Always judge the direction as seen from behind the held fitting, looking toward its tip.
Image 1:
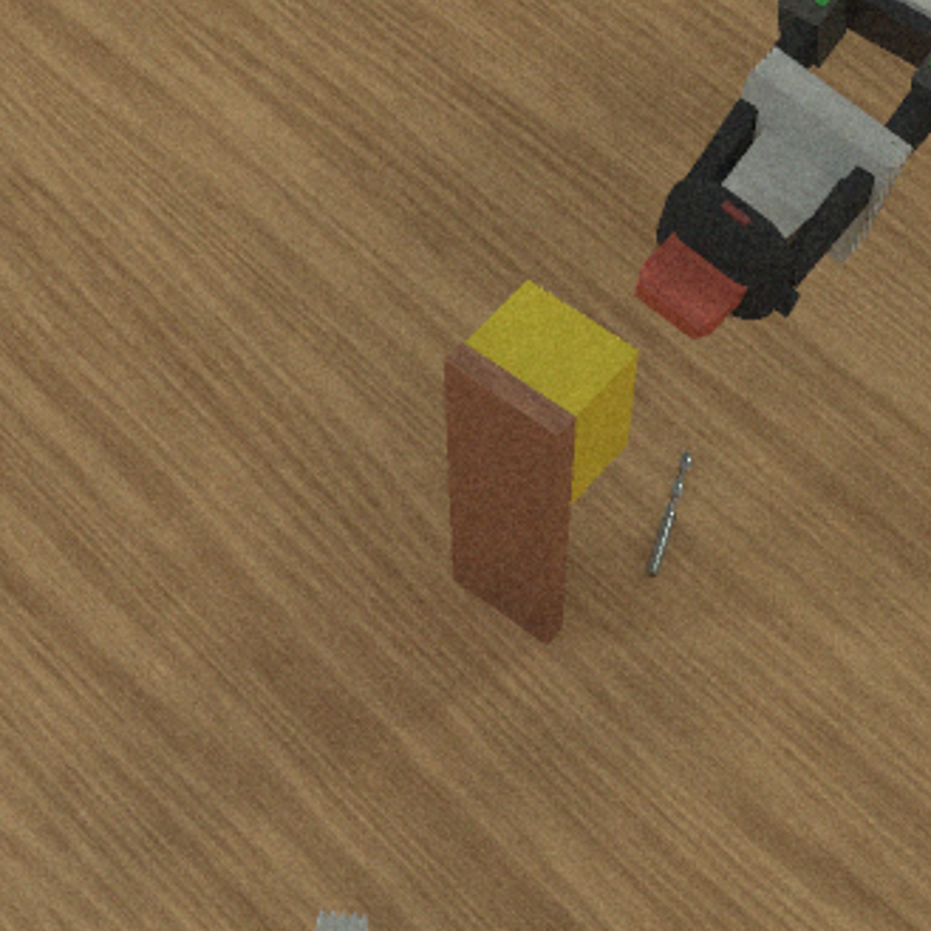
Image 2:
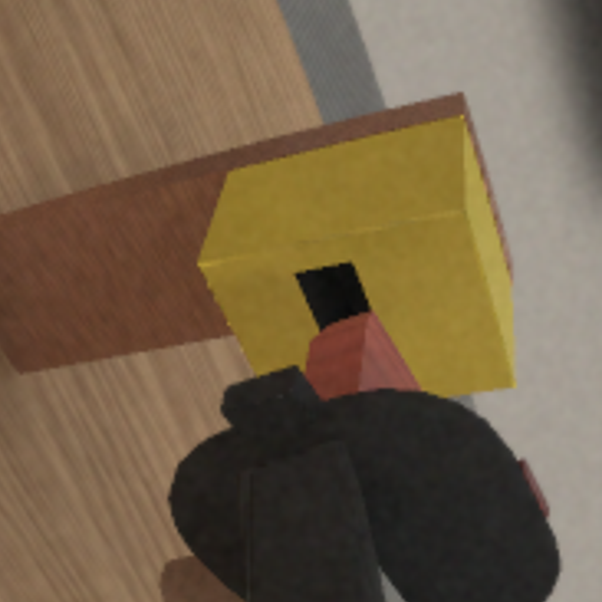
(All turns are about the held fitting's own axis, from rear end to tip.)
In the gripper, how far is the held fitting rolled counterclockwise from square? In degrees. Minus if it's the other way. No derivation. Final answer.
+9

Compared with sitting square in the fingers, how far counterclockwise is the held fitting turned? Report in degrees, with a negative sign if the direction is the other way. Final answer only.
+9
